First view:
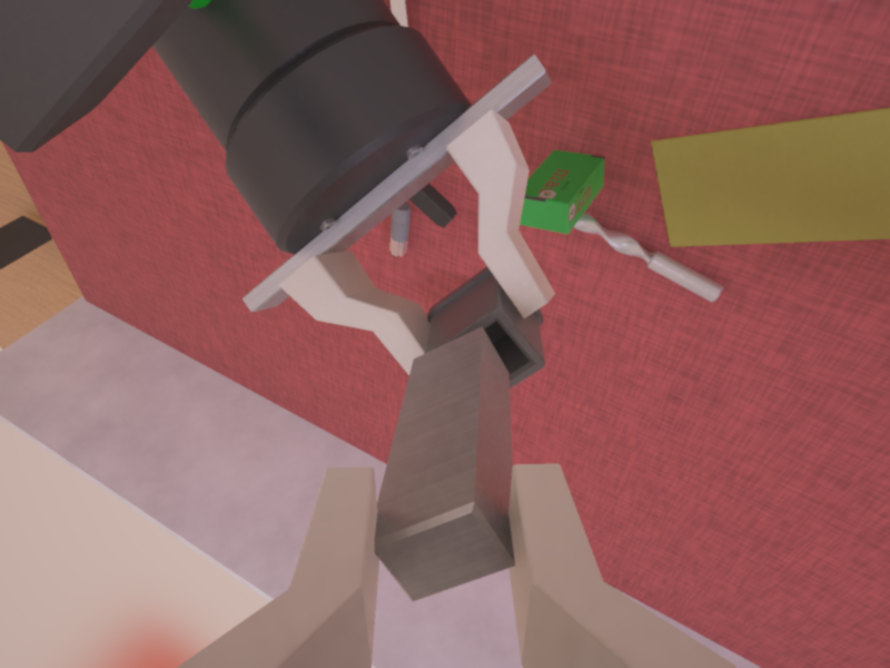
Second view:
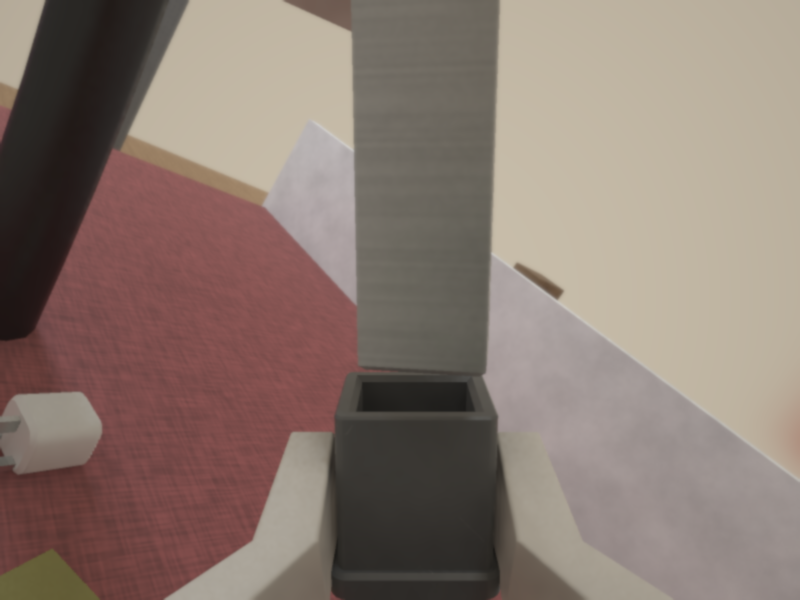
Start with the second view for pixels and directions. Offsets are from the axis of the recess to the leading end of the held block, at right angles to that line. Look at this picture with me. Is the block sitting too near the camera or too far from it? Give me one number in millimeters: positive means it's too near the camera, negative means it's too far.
+7 mm

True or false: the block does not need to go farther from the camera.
False

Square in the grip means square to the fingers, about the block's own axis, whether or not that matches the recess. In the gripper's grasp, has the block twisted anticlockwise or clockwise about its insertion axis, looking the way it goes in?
Anticlockwise

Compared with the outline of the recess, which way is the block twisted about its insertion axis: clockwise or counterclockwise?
It's twisted clockwise.

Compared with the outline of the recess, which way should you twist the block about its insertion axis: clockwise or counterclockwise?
Twist it counterclockwise.

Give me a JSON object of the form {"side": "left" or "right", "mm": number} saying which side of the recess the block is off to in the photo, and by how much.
{"side": "right", "mm": 2}
